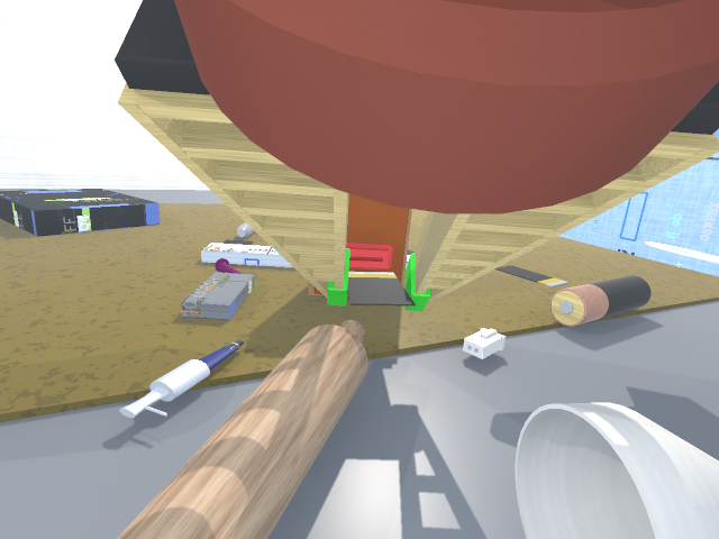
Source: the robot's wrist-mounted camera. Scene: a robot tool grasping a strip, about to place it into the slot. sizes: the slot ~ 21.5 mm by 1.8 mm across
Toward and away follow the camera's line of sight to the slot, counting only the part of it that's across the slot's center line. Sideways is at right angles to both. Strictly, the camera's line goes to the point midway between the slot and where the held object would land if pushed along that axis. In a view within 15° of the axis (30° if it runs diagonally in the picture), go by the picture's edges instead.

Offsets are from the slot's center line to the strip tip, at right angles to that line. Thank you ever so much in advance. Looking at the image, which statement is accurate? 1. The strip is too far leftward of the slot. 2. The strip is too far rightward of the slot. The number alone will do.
2

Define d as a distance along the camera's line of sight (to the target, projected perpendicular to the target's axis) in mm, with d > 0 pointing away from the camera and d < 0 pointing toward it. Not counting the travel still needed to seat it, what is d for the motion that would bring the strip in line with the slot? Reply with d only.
2

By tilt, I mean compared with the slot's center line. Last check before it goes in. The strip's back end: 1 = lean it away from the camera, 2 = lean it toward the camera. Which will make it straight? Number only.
1
